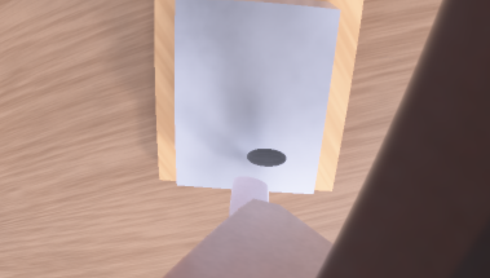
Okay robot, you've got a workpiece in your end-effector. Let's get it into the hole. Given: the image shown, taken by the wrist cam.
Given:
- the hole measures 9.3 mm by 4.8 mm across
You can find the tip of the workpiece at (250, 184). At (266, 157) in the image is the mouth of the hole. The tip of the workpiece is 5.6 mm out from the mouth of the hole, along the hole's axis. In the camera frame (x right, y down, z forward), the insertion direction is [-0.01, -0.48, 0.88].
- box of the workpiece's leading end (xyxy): [233, 176, 268, 192]
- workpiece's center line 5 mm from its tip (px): (250, 196)
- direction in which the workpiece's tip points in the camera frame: [-0.01, -0.48, 0.88]
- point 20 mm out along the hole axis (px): (267, 207)
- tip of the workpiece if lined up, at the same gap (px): (266, 169)
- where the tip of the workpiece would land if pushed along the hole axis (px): (251, 171)

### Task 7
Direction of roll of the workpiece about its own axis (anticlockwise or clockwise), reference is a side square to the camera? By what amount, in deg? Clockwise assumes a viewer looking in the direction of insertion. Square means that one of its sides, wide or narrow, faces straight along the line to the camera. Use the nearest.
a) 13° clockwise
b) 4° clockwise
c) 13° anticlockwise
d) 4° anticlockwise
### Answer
a

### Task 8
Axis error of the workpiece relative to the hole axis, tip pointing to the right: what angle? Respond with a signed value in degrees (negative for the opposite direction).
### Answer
0

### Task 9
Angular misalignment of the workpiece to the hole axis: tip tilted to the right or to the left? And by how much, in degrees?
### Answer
0°

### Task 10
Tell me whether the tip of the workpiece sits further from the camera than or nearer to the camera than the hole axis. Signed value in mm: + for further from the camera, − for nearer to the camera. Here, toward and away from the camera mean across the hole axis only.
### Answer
3.9

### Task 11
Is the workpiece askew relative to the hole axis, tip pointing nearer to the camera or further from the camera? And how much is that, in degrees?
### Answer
0°

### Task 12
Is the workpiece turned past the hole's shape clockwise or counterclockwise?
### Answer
clockwise

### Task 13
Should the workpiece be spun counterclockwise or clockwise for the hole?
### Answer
Counterclockwise
